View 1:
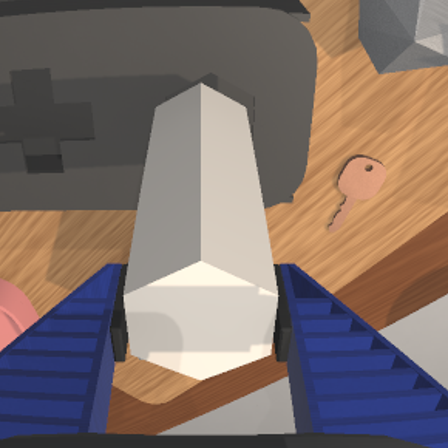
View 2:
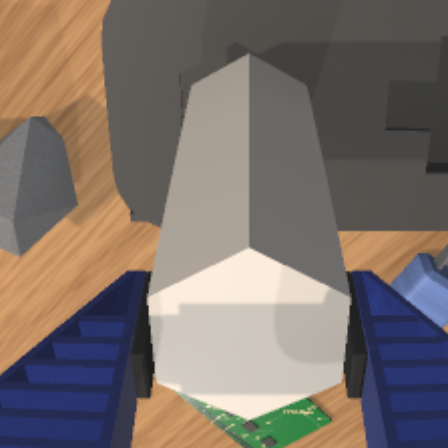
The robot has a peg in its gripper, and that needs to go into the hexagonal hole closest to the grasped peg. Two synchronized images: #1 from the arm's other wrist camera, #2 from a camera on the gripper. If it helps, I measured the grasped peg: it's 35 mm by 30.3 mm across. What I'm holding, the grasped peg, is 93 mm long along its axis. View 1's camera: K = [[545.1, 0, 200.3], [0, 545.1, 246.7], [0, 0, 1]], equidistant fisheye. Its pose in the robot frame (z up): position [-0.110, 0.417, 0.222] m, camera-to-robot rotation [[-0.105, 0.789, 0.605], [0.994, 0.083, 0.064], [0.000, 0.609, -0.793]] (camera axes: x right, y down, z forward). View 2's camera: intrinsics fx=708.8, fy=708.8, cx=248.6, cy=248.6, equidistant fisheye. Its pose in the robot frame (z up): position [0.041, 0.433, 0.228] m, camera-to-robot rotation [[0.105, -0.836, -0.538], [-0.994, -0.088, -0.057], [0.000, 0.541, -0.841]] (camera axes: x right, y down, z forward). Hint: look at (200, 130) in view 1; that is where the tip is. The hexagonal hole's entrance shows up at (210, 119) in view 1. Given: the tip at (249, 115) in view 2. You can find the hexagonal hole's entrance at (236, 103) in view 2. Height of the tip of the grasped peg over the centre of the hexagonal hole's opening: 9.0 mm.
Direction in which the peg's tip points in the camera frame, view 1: [0.00, -0.61, 0.79]
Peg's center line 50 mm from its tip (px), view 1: (200, 210)
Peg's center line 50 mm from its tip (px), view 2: (249, 206)
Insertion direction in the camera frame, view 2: [0.00, -0.54, 0.84]
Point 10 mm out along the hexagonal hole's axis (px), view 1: (210, 131)
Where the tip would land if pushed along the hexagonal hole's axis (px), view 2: (249, 103)
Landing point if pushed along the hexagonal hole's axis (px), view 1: (200, 119)
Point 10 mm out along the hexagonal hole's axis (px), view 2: (236, 117)
